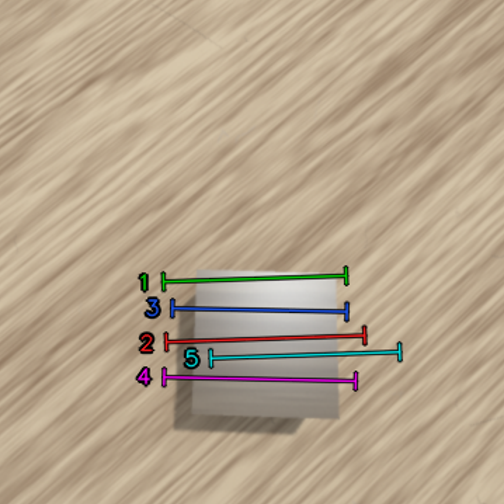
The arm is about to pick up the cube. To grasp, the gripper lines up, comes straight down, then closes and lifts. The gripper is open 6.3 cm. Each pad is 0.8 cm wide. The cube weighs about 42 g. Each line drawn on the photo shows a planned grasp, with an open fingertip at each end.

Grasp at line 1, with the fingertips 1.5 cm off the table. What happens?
It's held firmly, and lifts cleanly.
